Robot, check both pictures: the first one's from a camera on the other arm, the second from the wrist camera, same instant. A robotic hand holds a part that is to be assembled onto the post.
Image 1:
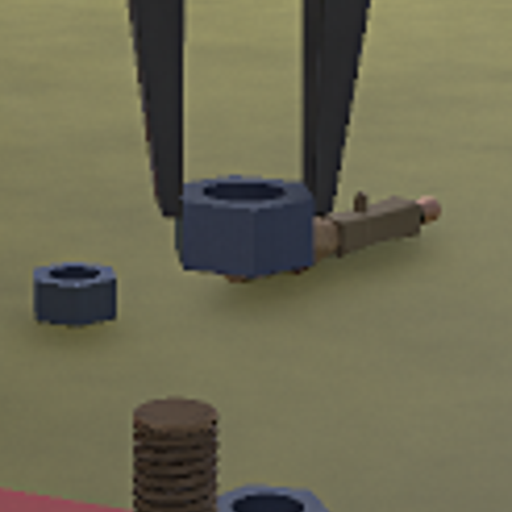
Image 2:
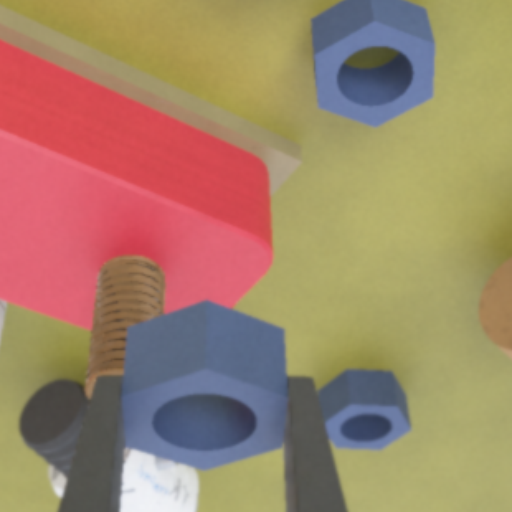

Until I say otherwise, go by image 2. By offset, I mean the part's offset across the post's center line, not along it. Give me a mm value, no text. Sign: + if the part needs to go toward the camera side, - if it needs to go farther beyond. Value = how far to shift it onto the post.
-30

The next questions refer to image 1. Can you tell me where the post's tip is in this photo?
(175, 411)

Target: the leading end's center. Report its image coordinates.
(243, 258)

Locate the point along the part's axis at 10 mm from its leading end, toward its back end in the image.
(244, 193)

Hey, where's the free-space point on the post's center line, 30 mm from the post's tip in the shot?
(176, 195)

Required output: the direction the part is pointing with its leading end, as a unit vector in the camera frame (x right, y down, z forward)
[-0.02, 0.96, 0.26]

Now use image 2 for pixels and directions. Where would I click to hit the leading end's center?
(205, 352)

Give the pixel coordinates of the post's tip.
(122, 393)

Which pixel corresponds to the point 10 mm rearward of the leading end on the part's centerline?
(204, 421)

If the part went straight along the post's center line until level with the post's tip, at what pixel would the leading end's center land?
(206, 273)

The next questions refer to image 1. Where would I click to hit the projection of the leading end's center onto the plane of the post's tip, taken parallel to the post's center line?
(242, 343)
